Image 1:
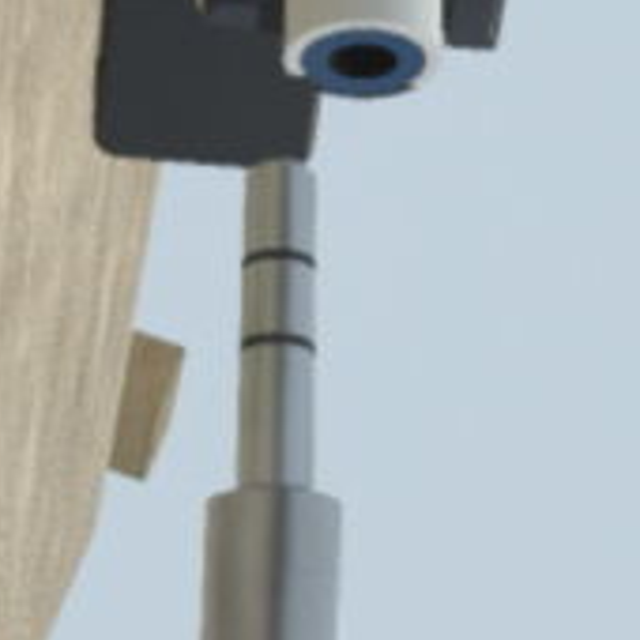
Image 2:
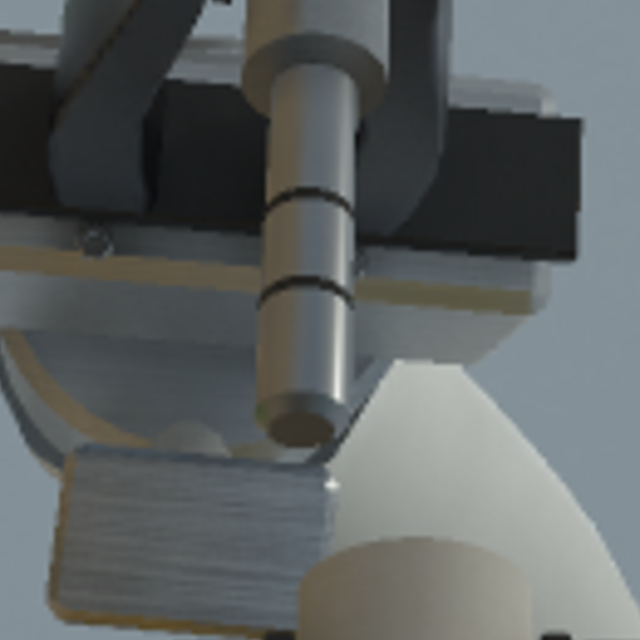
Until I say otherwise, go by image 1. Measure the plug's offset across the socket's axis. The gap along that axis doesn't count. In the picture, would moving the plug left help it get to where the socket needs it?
No

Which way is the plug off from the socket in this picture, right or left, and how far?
Left, 7.3 mm

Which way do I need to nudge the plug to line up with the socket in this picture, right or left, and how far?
Right, 7.3 mm
